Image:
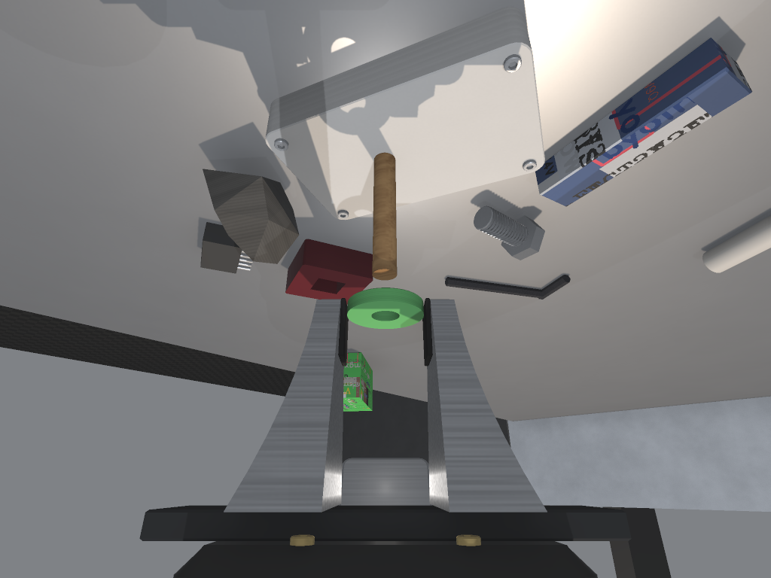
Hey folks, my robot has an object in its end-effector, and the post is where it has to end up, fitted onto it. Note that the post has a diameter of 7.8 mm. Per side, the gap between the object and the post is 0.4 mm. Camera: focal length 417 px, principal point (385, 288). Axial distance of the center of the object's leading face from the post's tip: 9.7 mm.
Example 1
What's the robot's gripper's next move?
It's lined up and straight, so guide it straight on.
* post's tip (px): (384, 274)
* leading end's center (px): (385, 303)
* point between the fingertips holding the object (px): (385, 305)
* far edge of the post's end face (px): (384, 280)
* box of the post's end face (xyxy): [372, 269, 397, 280]
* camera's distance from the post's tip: 13.1 cm
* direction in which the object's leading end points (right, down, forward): [0.00, -0.91, 0.42]
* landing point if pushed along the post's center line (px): (385, 274)
